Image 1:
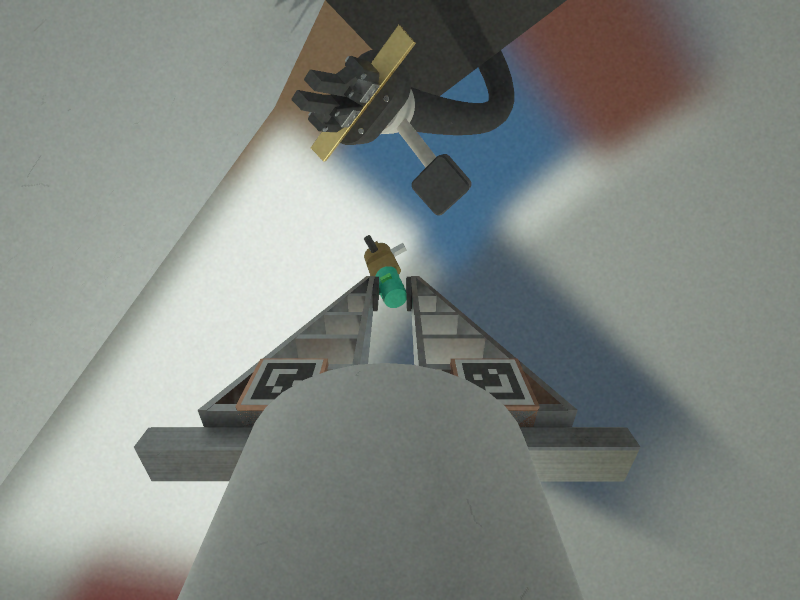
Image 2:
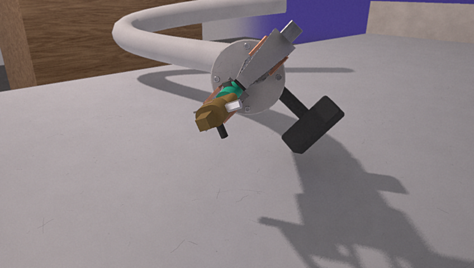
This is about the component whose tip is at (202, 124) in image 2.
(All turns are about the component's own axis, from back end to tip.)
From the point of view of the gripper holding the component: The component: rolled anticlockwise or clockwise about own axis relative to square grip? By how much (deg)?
Anticlockwise, 25.9°
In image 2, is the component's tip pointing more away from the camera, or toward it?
Toward
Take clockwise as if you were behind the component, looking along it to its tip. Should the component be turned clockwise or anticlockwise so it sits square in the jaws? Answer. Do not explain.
Clockwise
